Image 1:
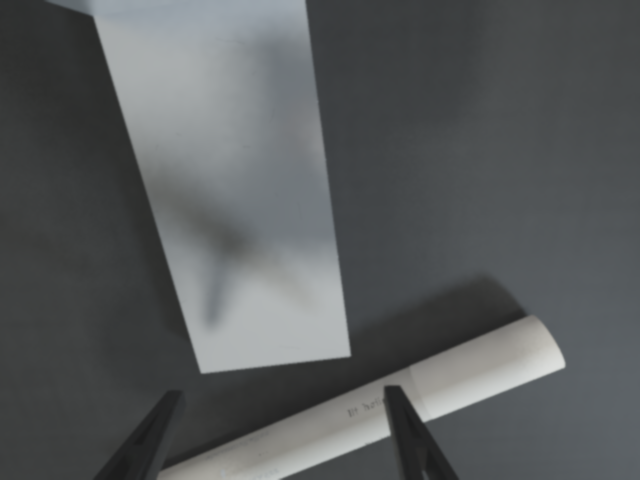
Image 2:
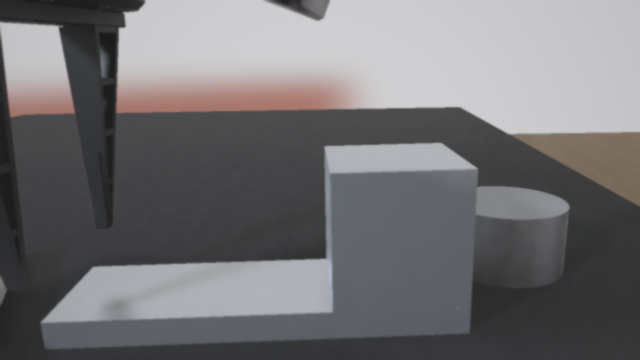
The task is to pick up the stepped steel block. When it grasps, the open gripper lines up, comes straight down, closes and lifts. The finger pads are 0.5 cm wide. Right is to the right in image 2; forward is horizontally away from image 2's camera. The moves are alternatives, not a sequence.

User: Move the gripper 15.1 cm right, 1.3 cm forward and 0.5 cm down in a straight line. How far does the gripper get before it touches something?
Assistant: About 13.4 cm

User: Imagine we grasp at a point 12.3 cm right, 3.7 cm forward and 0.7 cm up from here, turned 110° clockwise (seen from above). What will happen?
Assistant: It slips out as the fingers close.

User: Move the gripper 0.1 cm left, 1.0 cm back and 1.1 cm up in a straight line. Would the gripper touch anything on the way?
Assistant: No.

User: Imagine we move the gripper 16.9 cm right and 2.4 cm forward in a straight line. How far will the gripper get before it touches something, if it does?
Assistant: About 9.1 cm

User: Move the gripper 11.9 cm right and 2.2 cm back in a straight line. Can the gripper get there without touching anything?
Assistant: No.
